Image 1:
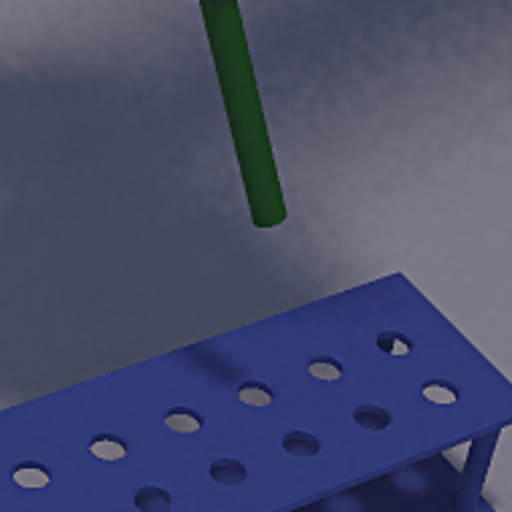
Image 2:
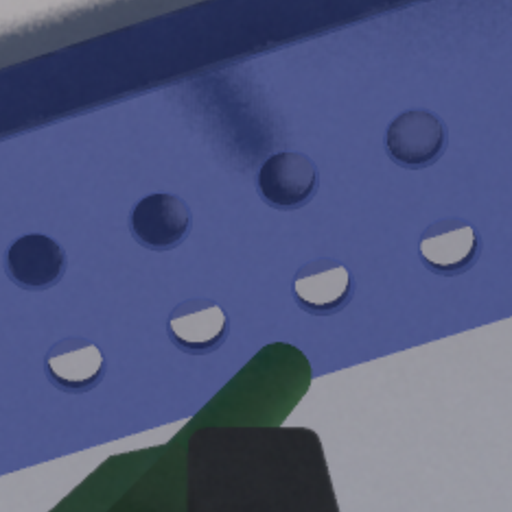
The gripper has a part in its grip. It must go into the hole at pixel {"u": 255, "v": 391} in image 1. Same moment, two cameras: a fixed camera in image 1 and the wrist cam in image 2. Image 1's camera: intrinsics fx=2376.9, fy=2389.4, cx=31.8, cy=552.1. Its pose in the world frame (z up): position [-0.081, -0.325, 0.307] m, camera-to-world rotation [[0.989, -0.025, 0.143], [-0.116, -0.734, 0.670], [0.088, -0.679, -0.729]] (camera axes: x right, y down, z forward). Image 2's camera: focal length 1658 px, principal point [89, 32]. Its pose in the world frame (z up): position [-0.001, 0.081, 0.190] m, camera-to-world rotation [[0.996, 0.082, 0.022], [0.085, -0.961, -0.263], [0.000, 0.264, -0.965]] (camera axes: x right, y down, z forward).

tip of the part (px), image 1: [269, 218]
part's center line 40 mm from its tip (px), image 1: [222, 20]
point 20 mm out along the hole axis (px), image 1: [272, 314]
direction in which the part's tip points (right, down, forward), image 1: [0.26, 0.77, 0.59]
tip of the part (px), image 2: [280, 373]
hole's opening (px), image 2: [287, 180]
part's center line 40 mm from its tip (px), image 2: [182, 485]
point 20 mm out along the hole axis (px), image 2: [306, 239]
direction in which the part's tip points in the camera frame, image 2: [0.31, -0.03, 0.95]
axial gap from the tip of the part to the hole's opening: 47.0 mm
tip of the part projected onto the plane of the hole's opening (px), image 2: [240, 205]
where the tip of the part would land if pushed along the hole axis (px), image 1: [231, 405]

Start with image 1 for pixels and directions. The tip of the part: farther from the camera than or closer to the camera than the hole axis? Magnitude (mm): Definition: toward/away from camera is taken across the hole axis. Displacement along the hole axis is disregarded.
closer, 5.6 mm

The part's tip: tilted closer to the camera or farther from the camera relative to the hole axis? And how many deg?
closer, 5°

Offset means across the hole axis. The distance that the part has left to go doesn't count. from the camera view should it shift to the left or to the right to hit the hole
to the right

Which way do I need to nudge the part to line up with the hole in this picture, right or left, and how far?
Right, 4.1 mm

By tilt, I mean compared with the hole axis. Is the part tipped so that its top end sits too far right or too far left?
left

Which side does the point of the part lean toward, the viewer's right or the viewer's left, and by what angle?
The viewer's right, 22°

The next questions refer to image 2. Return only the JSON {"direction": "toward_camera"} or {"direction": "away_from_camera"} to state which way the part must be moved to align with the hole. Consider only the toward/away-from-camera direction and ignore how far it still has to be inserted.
{"direction": "toward_camera"}

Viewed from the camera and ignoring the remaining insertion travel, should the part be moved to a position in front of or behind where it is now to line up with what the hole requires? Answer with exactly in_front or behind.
in_front
